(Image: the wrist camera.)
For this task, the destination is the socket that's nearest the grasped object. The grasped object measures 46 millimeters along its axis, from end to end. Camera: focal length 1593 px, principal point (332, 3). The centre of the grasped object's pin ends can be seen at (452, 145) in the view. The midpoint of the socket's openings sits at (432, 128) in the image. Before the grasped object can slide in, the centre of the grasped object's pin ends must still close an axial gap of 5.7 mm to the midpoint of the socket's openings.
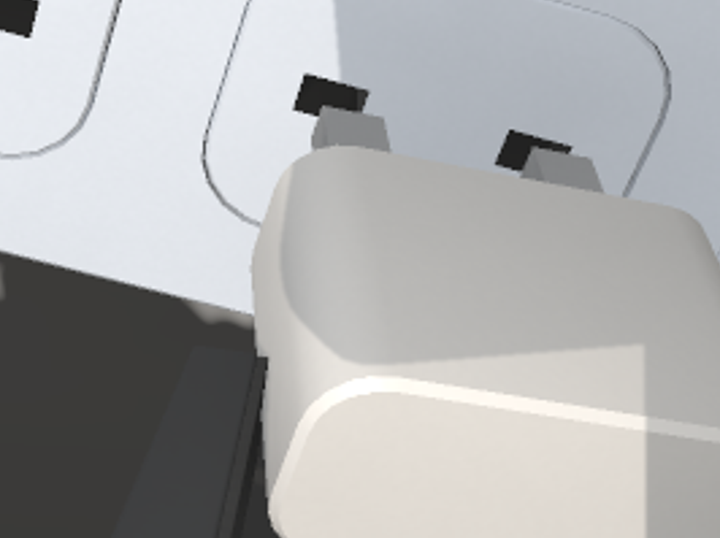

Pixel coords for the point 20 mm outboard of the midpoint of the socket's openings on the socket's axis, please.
(438, 245)
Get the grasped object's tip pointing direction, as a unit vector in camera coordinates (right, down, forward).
[-0.09, -0.50, 0.86]
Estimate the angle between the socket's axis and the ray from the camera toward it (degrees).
32.6
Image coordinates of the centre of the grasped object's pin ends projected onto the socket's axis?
(434, 159)
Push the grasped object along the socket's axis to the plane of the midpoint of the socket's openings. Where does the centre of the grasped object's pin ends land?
(449, 115)
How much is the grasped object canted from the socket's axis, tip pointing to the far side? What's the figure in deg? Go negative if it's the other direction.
-2.8
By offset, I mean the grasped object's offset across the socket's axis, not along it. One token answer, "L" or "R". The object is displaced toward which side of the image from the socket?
R
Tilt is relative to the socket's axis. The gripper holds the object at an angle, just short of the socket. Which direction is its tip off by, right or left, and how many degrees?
Left, 6.6 degrees
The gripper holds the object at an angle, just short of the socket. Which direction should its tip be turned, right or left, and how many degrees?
Right, 6.6 degrees
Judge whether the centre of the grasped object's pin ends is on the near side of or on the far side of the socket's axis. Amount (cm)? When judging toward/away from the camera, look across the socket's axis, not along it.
0.15 cm to the near side
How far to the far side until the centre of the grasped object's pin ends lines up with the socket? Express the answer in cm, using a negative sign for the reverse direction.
0.15
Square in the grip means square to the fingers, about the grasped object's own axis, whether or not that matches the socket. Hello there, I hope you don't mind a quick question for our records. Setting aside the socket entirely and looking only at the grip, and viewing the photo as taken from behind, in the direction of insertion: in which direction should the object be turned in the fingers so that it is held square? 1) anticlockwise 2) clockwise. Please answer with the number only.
1
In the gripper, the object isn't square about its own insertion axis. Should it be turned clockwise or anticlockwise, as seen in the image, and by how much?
anticlockwise, 10.9°
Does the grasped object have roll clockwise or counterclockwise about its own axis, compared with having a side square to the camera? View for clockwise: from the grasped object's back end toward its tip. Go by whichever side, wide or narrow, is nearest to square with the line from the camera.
clockwise
